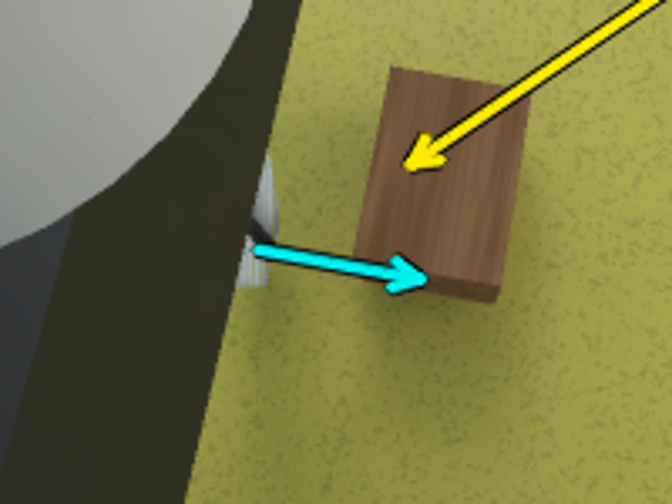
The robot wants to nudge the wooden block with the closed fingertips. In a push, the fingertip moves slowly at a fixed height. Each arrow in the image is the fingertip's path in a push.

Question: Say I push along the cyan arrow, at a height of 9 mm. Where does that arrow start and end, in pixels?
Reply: From (258, 249) to (420, 279)

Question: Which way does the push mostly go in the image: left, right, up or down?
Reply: right

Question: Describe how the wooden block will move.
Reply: It slides, and turns counterclockwise by about 30° (seen from above).
